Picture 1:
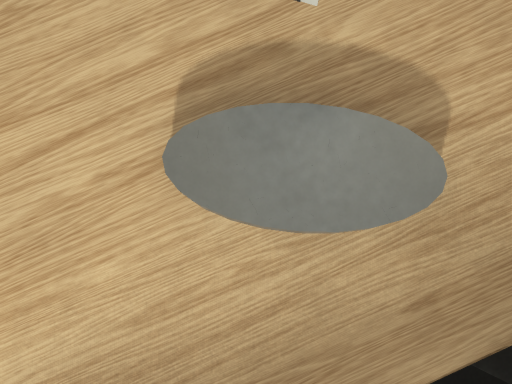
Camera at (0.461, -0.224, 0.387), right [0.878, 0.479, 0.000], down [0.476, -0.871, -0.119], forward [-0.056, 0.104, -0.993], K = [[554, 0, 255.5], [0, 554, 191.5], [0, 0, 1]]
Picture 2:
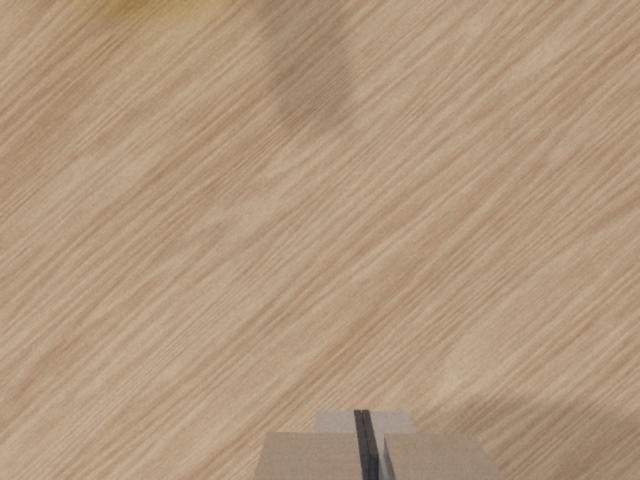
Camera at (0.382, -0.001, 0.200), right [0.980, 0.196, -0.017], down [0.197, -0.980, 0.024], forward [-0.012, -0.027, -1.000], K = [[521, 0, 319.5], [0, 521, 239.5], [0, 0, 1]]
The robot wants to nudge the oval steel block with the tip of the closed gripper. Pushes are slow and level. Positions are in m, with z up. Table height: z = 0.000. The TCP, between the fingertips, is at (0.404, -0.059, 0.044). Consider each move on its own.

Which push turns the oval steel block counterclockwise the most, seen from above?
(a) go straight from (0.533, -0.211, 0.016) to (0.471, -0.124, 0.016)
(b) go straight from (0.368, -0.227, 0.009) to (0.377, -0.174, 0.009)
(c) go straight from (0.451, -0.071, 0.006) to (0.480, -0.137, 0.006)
(a)
